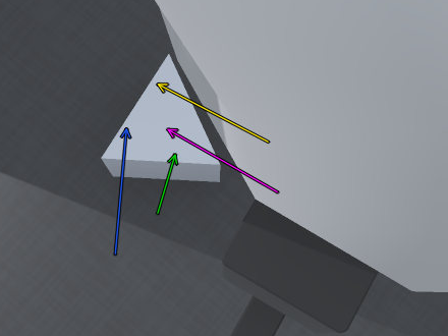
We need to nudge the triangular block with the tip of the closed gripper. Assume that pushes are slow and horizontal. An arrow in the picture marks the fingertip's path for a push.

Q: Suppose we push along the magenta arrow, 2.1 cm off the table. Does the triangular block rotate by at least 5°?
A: Yes
